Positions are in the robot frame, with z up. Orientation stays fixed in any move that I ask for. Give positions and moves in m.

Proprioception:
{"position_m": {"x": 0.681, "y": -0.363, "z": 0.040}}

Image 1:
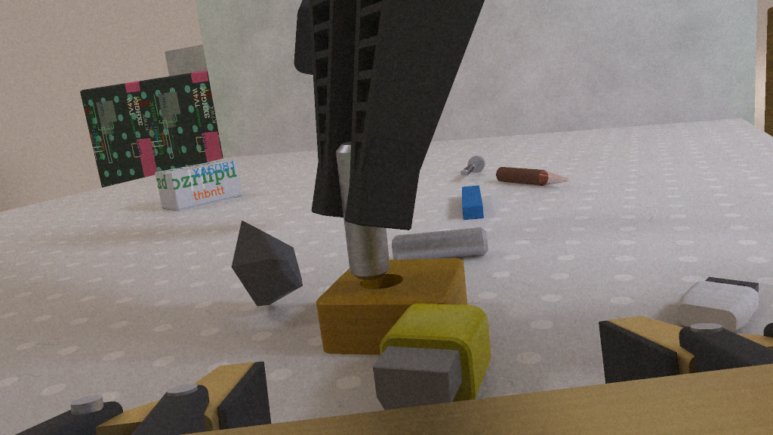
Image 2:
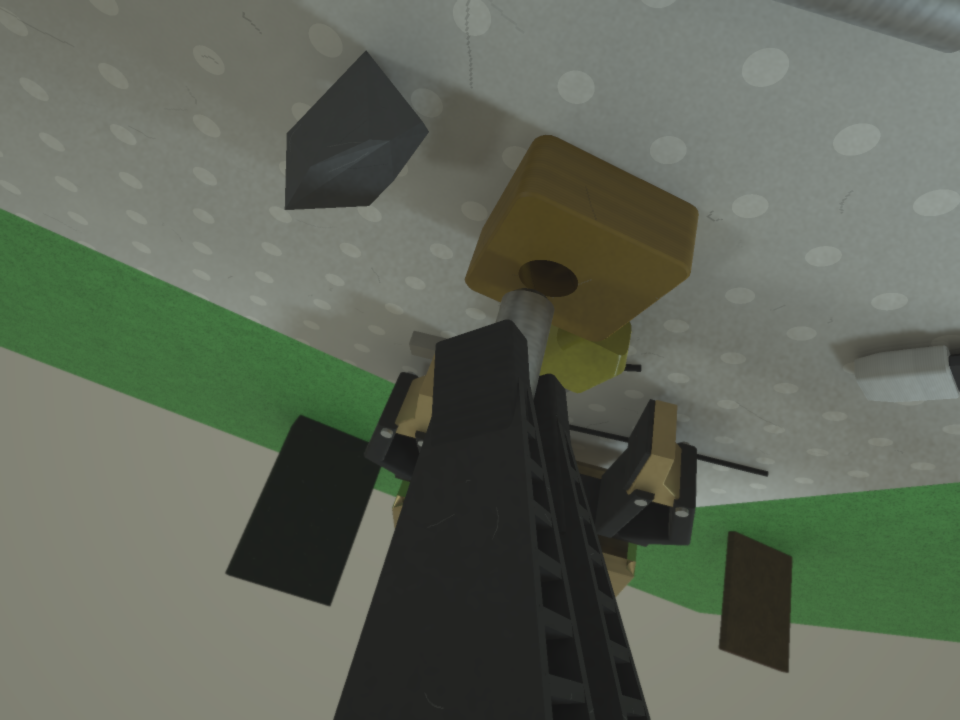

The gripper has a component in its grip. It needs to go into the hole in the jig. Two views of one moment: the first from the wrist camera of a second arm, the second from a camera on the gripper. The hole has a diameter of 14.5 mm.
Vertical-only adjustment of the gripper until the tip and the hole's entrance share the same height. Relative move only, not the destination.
{"x": 0.000, "y": 0.000, "z": -0.004}
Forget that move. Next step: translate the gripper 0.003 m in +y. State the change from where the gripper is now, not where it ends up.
{"x": 0.000, "y": 0.003, "z": 0.000}
